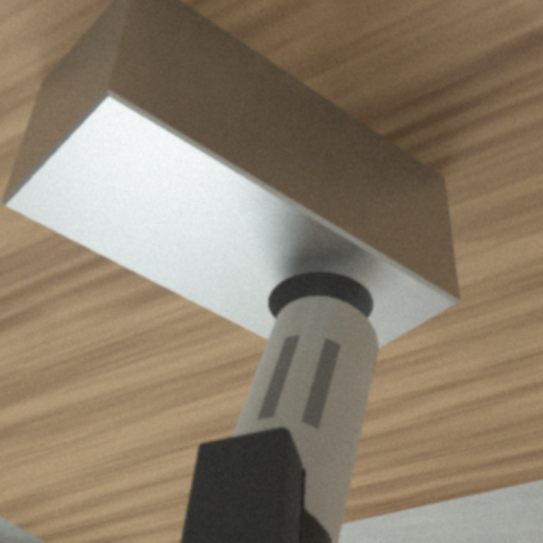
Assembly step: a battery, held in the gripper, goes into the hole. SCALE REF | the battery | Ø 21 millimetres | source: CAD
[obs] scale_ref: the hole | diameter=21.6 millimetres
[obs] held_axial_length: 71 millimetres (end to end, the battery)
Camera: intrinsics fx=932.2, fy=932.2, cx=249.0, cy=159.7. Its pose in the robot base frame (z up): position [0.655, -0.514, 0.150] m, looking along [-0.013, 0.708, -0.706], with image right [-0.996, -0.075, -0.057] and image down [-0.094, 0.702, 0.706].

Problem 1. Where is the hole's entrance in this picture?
(320, 304)
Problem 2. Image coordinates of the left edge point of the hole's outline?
(267, 303)
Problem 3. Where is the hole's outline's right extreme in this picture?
(373, 305)
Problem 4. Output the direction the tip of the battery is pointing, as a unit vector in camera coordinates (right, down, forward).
[0.25, -0.46, 0.85]
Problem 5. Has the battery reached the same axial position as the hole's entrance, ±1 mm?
no
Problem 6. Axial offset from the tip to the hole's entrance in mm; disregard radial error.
8.8 mm
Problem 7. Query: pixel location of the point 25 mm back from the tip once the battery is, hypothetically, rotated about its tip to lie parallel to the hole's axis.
(325, 456)
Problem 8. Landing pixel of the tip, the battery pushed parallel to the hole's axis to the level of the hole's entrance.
(325, 302)
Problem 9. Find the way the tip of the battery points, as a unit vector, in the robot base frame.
[-0.22, 0.26, -0.94]
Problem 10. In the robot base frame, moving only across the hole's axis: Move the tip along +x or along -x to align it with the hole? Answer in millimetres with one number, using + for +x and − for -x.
+0.9
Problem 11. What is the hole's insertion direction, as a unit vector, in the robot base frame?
[0.00, 0.00, -1.00]
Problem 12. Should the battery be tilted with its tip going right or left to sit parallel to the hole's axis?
left
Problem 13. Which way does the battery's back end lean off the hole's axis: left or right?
left
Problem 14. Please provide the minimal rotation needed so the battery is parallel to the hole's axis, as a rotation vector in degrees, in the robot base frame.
[-15, -13, 0]
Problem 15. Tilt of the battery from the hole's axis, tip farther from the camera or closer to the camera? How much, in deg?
farther, 17°
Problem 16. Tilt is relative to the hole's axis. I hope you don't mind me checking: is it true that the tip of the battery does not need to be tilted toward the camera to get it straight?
No
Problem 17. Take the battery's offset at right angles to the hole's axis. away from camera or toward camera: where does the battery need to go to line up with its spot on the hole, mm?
away from camera, 0.8 mm
